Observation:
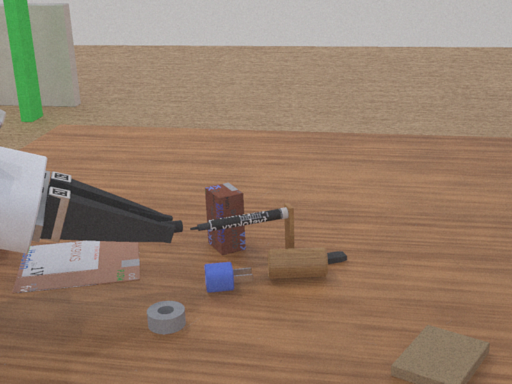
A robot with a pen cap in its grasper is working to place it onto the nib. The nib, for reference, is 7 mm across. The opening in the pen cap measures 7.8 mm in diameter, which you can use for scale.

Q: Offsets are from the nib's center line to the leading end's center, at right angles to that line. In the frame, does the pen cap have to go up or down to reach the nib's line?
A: It has to go down in the frame.

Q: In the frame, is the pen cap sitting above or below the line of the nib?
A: Above

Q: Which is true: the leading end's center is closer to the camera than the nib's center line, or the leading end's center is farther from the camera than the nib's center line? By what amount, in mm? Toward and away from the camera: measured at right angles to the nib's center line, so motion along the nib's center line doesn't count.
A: Hard to tell from this view: somewhere between 13.0 mm closer and 6.0 mm farther. A closer look or another angle would help.

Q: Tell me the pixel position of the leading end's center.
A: (181, 226)

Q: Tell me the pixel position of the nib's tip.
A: (190, 229)

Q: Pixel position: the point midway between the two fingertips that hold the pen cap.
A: (171, 229)

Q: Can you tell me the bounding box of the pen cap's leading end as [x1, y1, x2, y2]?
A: [179, 220, 183, 232]

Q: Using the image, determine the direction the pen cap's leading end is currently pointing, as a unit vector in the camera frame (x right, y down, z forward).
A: [0.92, -0.07, 0.38]

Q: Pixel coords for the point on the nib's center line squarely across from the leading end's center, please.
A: (180, 230)

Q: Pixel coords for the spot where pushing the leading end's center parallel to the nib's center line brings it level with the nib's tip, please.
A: (191, 224)
